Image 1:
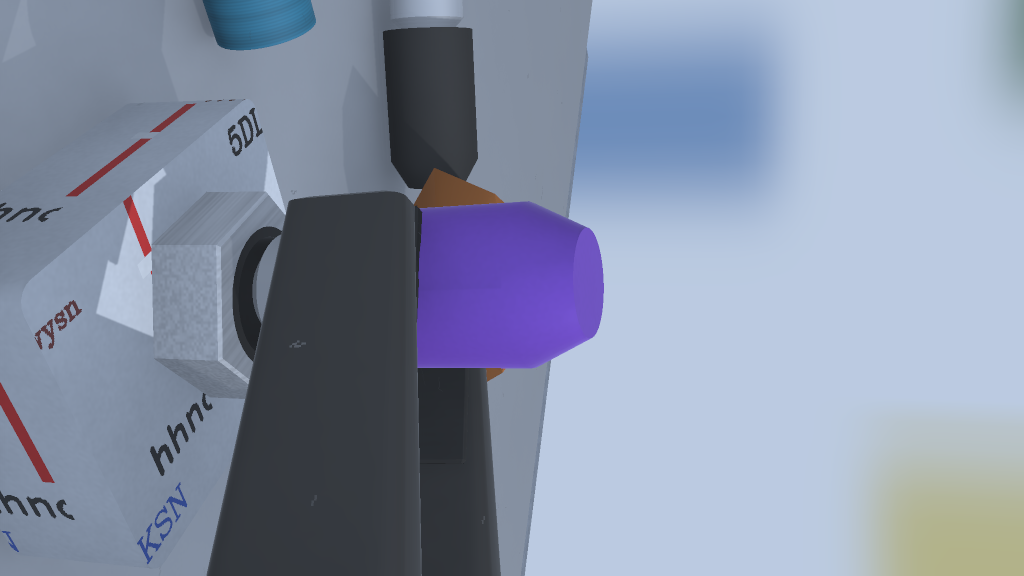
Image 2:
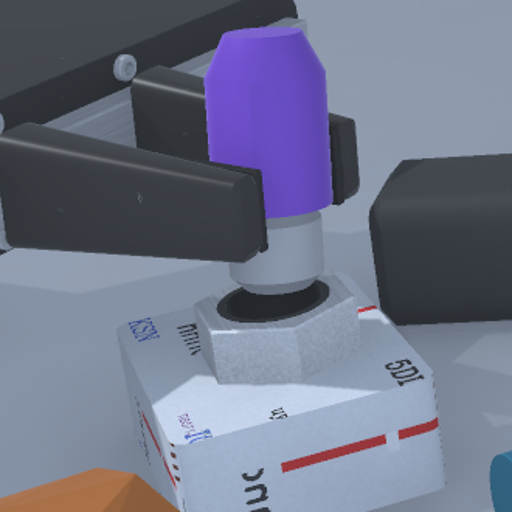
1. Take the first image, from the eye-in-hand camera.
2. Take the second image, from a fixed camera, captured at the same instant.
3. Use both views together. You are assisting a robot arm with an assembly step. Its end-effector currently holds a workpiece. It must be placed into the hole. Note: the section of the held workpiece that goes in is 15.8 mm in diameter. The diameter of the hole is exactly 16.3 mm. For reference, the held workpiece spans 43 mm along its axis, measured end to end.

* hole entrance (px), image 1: [270, 296]
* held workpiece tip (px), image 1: [278, 292]
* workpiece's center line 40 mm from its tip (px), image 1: [564, 283]
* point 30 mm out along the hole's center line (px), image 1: [483, 300]
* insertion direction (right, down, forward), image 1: [-0.97, -0.01, 0.23]
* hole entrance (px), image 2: [273, 299]
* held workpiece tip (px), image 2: [278, 285]
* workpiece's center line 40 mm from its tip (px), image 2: [263, 50]
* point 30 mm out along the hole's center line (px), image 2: [247, 130]
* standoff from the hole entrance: 2.0 mm
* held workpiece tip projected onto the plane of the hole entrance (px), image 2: [279, 295]
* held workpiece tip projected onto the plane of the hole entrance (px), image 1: [264, 292]
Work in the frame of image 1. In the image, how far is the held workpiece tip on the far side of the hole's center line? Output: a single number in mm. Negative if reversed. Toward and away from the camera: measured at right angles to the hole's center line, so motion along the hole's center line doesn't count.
-1.4
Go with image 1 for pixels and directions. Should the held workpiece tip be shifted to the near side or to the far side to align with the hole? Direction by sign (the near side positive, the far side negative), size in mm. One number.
-1.4
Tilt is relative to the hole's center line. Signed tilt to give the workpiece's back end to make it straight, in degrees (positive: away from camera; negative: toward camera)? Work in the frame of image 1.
+7°
